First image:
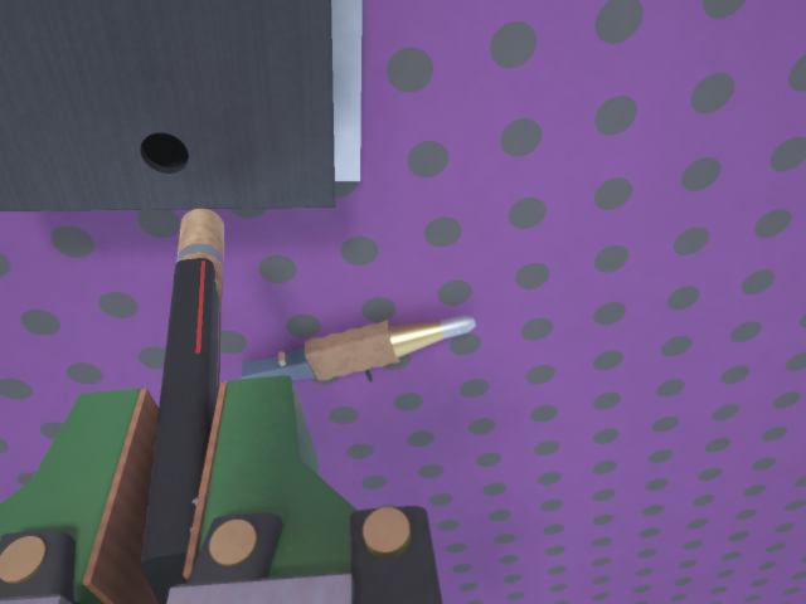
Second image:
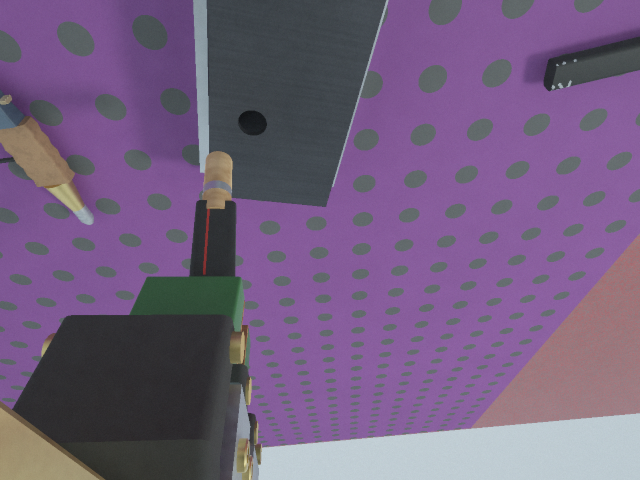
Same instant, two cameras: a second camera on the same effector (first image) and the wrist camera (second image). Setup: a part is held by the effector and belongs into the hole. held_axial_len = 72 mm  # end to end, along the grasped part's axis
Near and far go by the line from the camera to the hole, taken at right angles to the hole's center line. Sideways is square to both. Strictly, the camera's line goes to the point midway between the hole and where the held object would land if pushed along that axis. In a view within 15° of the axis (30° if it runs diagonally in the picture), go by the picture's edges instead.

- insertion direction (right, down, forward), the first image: [-0.10, -0.68, 0.72]
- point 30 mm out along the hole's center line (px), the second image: (247, 185)
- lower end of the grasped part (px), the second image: (219, 160)

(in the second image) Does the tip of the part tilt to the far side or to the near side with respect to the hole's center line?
near side
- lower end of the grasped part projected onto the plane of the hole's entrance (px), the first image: (209, 192)
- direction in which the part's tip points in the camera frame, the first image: [-0.20, -0.63, 0.75]
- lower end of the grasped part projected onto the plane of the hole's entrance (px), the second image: (222, 139)
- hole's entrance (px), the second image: (252, 123)
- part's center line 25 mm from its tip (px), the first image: (197, 307)
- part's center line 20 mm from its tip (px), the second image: (216, 211)
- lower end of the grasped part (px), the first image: (202, 225)
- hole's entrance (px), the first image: (164, 153)
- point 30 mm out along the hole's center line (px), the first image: (133, 249)

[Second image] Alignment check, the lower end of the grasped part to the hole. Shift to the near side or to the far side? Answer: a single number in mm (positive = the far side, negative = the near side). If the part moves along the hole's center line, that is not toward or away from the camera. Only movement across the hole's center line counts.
-7.8

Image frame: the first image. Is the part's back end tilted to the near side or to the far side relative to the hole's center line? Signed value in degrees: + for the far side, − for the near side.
-6

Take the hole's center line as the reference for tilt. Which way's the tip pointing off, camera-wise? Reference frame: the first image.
Away from the camera.

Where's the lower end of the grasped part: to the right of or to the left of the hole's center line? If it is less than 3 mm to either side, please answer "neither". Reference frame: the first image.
right
